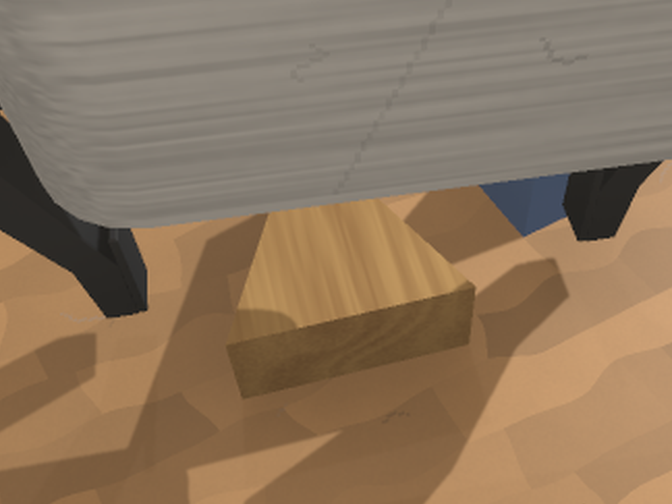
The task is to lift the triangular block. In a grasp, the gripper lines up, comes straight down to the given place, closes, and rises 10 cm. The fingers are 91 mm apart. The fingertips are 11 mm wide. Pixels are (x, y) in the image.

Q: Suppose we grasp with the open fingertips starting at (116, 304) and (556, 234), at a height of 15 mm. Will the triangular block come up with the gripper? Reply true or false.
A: true
